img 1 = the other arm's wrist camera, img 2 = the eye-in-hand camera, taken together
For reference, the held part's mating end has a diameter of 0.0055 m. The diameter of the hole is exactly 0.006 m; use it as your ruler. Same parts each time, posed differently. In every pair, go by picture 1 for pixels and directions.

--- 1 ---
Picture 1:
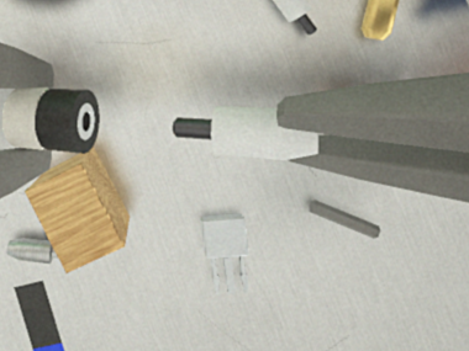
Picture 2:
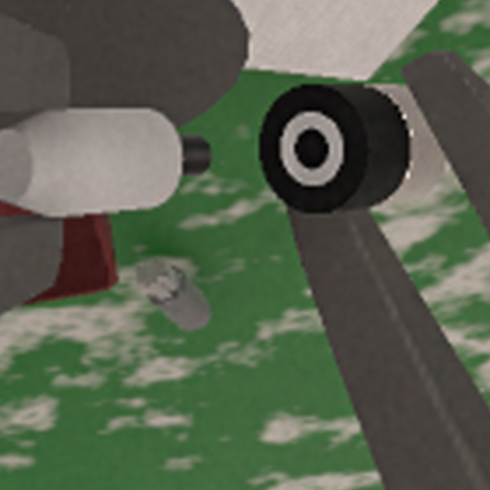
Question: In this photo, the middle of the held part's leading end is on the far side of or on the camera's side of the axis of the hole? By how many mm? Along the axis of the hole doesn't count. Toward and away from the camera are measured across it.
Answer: 0.0 mm

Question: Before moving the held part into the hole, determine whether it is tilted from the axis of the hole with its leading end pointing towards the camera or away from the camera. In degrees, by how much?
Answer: 0.0°

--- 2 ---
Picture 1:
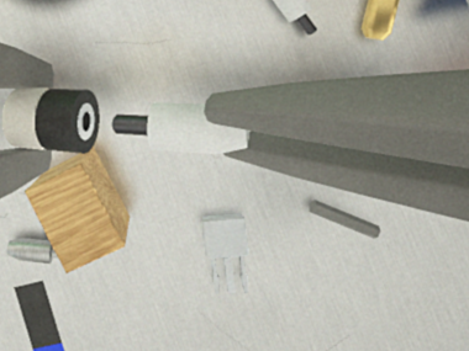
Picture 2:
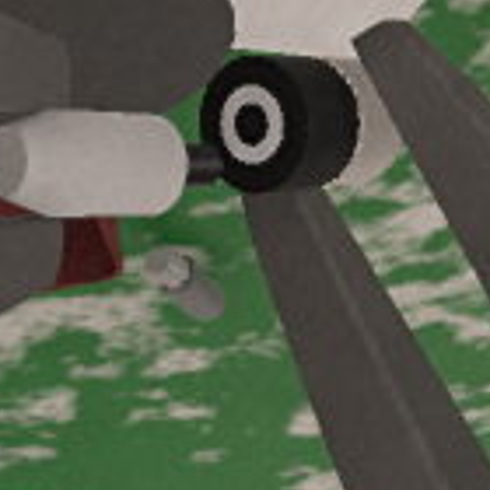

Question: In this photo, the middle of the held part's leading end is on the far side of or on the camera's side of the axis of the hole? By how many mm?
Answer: Camera's side, 5.5 mm

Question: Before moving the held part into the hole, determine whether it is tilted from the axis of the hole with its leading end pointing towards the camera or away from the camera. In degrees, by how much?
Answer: Towards, 3.9°

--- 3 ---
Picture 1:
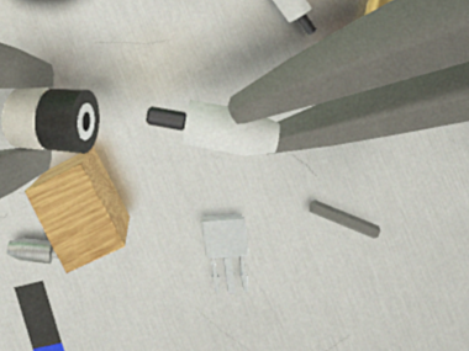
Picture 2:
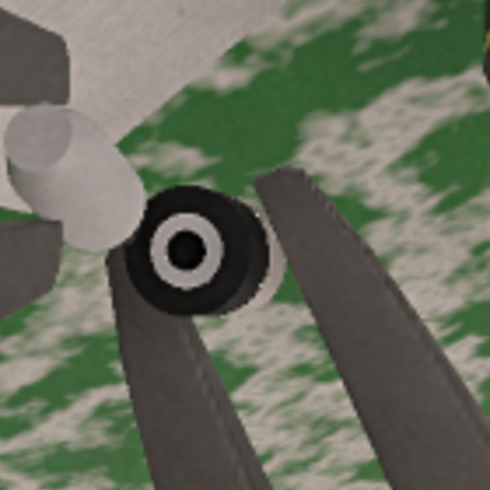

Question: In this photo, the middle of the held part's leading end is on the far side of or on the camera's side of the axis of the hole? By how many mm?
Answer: Far side, 3.0 mm

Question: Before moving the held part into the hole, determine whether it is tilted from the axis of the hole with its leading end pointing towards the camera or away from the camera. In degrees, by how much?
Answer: Towards, 12.8°

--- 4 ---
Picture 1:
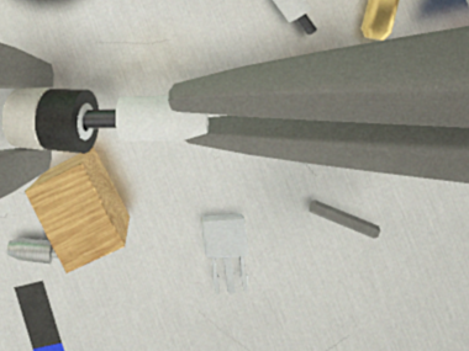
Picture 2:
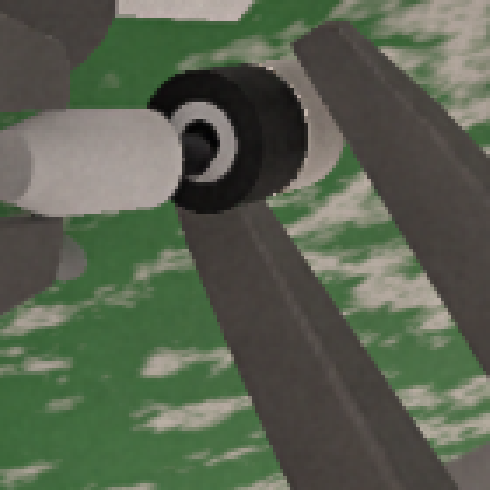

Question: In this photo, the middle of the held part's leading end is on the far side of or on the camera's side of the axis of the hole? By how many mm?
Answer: Camera's side, 1.6 mm

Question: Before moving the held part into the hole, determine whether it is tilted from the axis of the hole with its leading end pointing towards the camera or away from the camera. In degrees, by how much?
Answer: Towards, 6.6°

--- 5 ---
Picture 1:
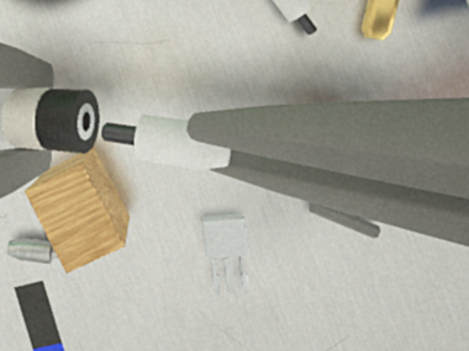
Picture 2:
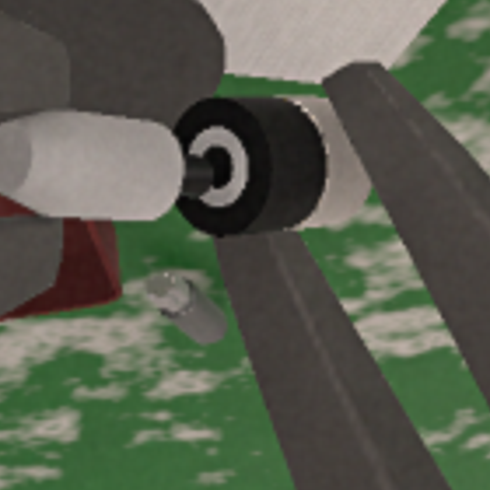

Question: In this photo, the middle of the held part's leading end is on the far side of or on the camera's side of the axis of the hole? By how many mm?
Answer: Camera's side, 1.8 mm

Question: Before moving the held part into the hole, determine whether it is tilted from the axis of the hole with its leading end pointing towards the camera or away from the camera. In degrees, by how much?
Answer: Towards, 4.7°

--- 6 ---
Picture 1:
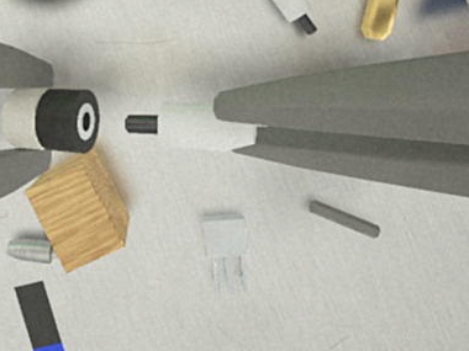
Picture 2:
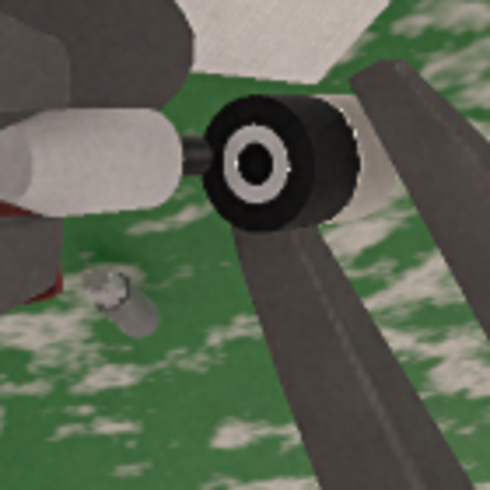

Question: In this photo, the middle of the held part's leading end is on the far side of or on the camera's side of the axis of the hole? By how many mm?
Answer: Far side, 1.8 mm

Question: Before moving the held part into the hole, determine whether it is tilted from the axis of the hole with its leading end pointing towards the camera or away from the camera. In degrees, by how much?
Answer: Towards, 0.8°
